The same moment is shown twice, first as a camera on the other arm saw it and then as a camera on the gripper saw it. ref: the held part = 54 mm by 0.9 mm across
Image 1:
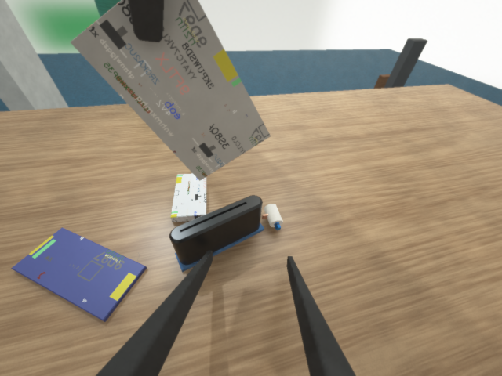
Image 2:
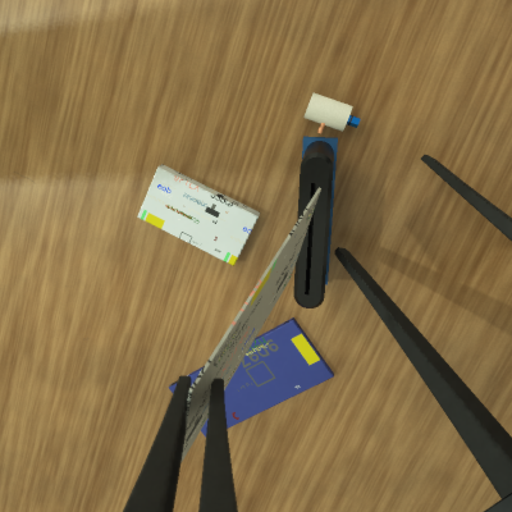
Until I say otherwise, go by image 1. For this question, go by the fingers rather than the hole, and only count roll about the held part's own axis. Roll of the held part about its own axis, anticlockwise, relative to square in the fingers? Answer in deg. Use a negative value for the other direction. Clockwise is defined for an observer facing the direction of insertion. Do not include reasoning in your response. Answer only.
-5

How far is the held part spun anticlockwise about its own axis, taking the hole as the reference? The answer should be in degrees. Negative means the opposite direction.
-16

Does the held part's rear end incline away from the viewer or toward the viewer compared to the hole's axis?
Away

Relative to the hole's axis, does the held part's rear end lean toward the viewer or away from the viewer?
Away

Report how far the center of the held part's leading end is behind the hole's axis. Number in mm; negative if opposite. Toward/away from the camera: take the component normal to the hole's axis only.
7.9

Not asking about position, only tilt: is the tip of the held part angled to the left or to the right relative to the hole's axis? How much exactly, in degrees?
30° right

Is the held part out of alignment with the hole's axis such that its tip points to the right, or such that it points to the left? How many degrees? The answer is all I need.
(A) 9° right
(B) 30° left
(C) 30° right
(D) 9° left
C

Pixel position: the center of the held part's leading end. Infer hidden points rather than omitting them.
(234, 159)

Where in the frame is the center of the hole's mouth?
(215, 215)

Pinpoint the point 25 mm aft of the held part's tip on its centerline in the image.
(211, 126)

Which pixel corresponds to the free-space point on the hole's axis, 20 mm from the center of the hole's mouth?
(213, 198)

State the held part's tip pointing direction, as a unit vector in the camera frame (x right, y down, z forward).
[0.48, 0.65, 0.59]

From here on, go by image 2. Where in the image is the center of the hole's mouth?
(310, 240)

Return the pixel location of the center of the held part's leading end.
(303, 237)

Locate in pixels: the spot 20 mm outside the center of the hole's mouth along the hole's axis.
(307, 255)

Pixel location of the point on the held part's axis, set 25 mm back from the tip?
(275, 282)

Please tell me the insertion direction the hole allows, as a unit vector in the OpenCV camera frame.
[0.23, -0.26, 0.94]

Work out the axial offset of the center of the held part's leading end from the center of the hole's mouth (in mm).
47.6

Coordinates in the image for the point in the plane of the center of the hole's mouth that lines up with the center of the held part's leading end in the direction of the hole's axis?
(310, 204)

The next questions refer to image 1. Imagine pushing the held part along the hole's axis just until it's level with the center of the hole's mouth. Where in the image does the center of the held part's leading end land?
(235, 206)
